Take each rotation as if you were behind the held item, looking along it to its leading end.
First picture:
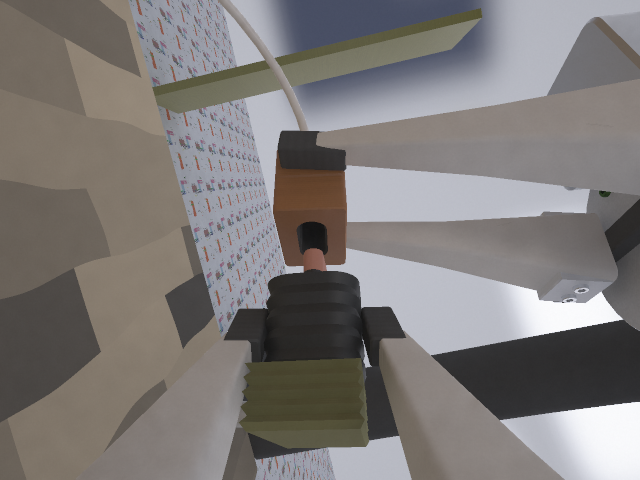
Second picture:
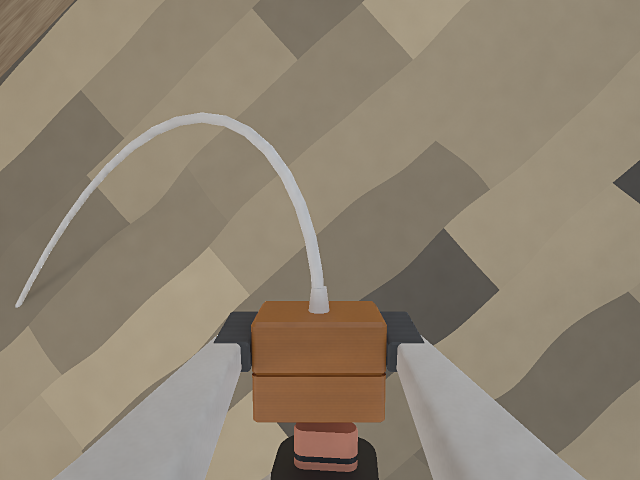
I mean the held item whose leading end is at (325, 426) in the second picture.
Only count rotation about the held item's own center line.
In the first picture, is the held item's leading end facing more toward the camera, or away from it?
away
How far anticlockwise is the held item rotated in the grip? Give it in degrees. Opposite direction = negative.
8
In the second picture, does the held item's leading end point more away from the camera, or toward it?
toward
